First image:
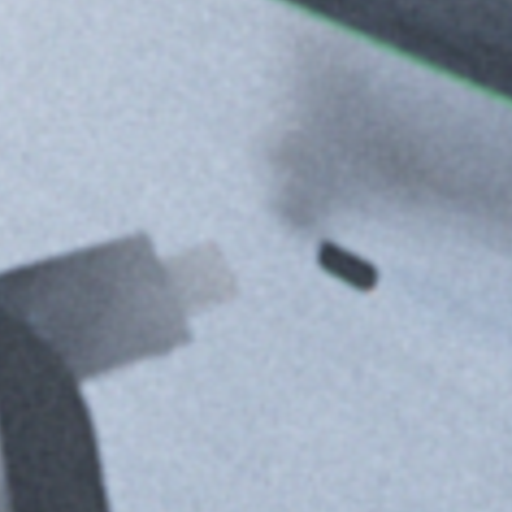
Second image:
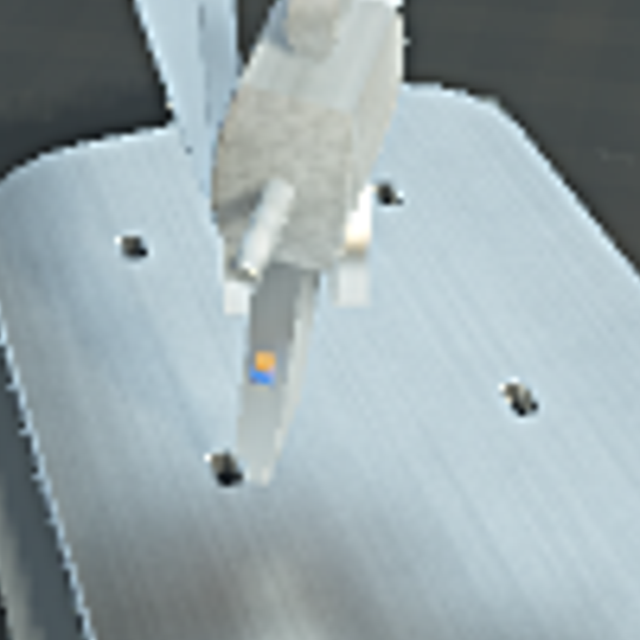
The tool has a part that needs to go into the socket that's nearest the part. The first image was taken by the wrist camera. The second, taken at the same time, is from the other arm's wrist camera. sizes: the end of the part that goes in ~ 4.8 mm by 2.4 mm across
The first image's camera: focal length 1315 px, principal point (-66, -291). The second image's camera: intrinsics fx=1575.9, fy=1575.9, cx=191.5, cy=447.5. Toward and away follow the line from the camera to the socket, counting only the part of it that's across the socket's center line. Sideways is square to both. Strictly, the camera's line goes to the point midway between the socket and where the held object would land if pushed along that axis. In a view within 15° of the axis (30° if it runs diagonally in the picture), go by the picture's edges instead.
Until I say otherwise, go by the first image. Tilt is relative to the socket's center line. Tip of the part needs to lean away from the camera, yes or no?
Yes

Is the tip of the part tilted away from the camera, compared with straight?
No

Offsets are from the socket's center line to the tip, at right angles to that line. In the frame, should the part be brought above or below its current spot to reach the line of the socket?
Below

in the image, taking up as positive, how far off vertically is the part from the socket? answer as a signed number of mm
+5.8 mm

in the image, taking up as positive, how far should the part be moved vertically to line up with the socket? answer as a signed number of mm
-5.8 mm

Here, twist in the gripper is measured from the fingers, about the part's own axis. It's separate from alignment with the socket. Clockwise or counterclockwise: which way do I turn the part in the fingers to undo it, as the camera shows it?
counterclockwise

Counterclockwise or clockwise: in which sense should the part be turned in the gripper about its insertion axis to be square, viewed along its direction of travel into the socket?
Counterclockwise

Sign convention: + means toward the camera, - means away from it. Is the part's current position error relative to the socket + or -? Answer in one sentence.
The error is -.

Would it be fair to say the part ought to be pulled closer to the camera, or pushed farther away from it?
pulled

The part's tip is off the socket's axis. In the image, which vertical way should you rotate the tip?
Up

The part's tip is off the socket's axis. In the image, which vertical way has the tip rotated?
Down

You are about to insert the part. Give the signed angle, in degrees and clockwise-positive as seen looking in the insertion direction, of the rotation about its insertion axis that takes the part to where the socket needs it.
-35°

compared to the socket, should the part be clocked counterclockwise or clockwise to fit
counterclockwise
